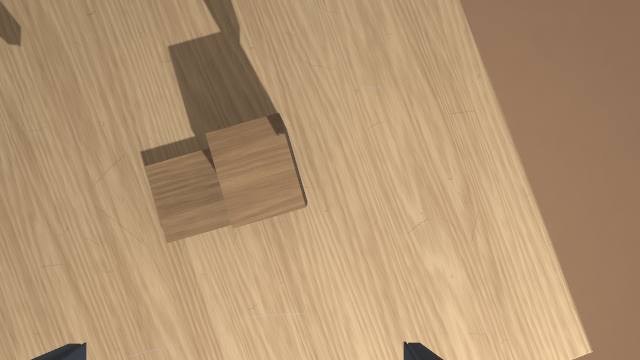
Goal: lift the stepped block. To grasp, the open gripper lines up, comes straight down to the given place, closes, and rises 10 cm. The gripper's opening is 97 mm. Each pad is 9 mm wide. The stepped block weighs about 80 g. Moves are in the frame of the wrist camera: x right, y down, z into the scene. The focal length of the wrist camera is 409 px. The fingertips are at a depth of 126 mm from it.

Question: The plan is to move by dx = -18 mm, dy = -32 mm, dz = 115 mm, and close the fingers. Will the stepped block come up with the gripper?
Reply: No

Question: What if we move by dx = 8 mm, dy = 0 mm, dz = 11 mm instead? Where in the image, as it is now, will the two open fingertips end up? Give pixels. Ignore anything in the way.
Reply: (130, 342) and (421, 341)

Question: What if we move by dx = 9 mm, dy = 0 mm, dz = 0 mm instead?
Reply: (115, 357) and (431, 356)

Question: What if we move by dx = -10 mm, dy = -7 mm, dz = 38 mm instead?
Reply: (116, 297) and (360, 297)

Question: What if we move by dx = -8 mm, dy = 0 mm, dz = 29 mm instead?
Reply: (110, 323) and (367, 323)
